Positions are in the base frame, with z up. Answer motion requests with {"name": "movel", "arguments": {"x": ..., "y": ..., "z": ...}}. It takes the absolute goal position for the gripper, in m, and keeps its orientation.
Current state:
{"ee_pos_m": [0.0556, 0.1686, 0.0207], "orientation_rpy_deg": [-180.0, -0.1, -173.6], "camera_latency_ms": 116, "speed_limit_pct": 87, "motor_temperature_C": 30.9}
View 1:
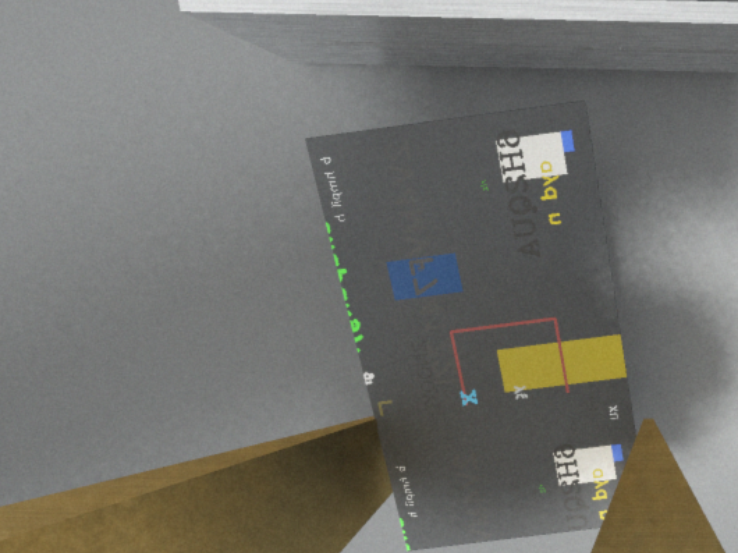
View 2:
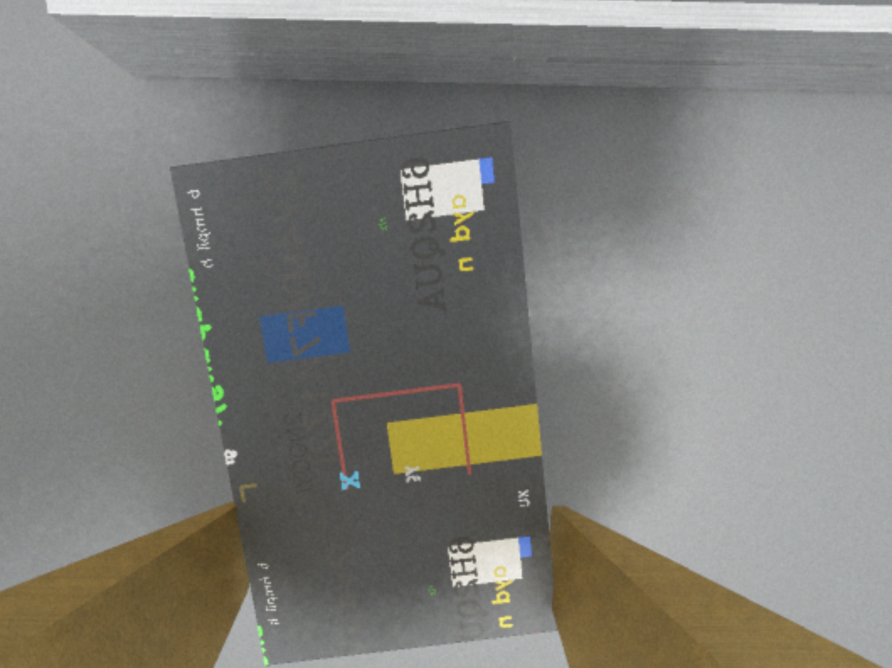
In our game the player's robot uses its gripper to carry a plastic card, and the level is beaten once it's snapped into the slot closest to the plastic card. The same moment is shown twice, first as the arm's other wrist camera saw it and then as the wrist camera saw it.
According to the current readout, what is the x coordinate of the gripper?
0.0556
